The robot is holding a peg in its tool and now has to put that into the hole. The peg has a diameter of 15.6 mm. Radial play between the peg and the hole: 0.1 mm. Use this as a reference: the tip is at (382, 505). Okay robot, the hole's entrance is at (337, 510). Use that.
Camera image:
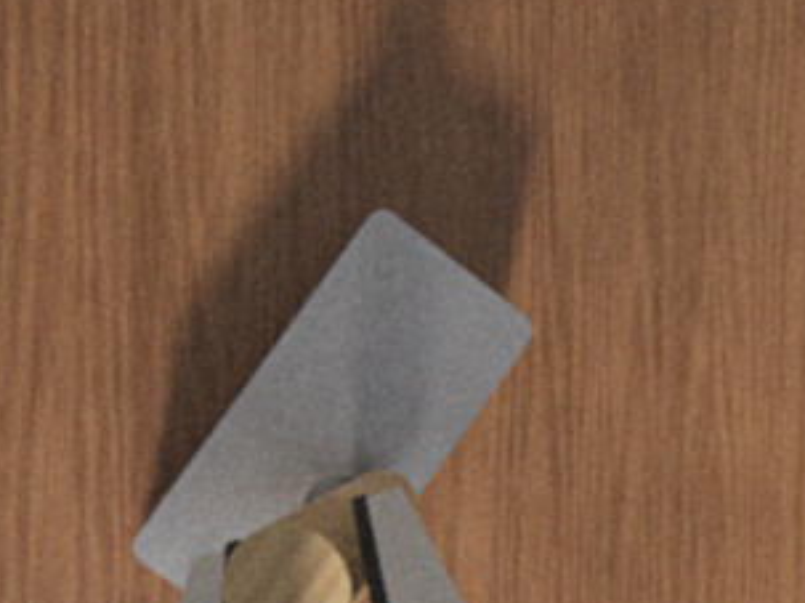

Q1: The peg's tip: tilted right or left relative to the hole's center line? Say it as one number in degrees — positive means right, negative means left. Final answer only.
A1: 19.4
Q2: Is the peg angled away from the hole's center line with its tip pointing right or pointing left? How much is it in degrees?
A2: Right, 19.4 degrees
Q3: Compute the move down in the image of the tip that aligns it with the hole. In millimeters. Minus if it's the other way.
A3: 2
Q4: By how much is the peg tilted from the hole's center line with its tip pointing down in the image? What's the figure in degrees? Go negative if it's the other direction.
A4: 1.9
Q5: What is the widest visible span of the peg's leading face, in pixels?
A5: 72 px
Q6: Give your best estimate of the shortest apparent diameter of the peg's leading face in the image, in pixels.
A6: 70 px
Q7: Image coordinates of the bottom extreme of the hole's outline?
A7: (337, 545)
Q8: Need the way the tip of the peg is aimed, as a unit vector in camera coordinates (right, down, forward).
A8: [0.21, 0.00, 0.98]
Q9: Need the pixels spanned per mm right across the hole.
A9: 4.4
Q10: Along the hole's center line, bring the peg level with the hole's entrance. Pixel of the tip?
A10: (376, 500)
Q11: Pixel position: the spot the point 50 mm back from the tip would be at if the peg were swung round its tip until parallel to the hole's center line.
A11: (446, 553)
